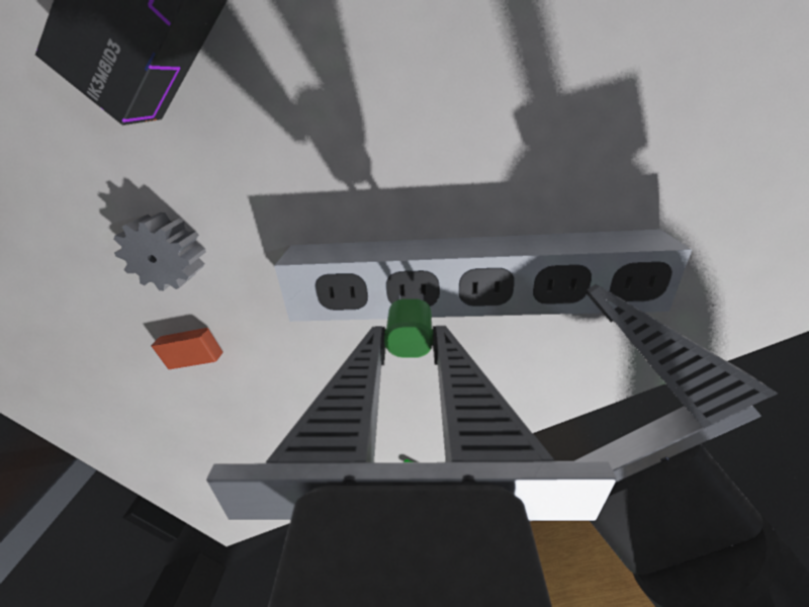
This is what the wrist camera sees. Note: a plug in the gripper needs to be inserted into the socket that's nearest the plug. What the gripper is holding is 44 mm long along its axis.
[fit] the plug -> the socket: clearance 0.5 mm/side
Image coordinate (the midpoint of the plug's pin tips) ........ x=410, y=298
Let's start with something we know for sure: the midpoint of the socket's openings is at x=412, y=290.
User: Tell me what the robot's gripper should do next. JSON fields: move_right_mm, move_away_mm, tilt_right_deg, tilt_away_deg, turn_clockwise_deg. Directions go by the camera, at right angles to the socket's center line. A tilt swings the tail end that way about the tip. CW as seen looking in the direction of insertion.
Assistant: {"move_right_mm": 1.0, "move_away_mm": -0.5, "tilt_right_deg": -1, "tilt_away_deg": 3, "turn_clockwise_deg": -3}
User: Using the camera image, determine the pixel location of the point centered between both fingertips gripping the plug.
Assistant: x=409, y=334
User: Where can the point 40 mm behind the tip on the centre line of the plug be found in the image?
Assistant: x=409, y=337
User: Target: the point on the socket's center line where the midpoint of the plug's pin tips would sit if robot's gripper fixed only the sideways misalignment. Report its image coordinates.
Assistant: x=412, y=297
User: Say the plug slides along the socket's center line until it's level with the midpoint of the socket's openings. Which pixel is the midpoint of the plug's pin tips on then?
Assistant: x=410, y=290
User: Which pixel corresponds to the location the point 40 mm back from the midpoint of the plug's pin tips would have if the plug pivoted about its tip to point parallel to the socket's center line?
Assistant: x=407, y=341
